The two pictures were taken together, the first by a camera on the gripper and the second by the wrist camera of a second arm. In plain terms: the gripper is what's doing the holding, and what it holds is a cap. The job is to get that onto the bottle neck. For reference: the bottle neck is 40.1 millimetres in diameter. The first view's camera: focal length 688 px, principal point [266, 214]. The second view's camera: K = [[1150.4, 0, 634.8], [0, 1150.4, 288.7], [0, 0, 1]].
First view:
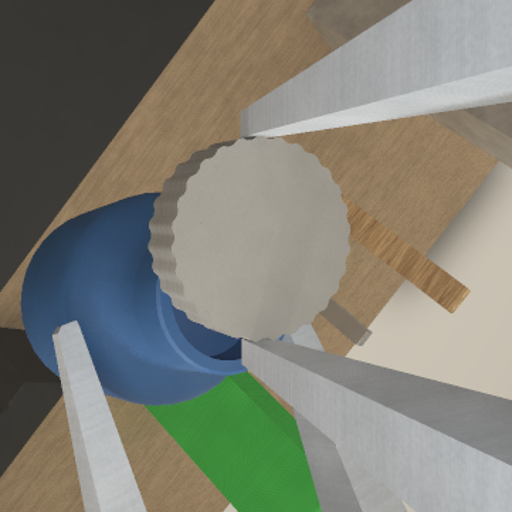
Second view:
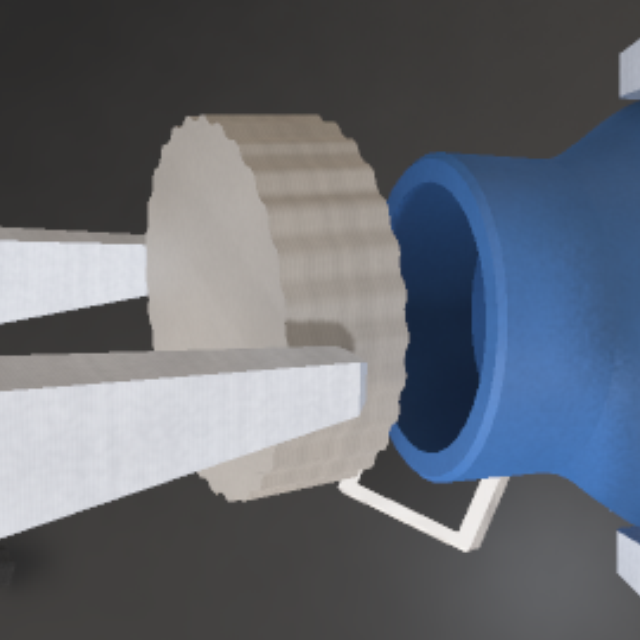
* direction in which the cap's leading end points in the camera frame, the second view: [0.77, -0.10, 0.64]
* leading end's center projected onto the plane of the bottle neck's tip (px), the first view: [221, 239]
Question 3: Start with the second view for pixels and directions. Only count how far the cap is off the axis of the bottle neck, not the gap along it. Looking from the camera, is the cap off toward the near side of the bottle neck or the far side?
Far side
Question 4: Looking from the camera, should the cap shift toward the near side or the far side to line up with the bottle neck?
Near side
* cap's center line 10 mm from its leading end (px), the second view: [241, 306]
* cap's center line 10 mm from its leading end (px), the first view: [258, 237]
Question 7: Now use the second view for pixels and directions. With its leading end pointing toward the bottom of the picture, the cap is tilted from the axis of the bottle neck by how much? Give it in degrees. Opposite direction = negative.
-6
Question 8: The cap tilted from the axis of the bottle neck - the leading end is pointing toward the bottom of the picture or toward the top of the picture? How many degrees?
up, 6°
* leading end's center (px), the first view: [239, 236]
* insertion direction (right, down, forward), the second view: [0.83, 0.00, 0.56]
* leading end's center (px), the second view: [318, 298]
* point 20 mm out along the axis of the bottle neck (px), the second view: [258, 319]
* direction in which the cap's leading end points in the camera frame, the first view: [-0.49, -0.01, 0.87]
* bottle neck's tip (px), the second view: [424, 317]
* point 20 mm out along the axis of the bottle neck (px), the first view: [274, 292]
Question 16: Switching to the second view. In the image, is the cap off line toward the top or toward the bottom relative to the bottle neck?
Toward the top
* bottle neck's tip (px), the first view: [230, 294]
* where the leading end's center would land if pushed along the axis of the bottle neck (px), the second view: [382, 298]
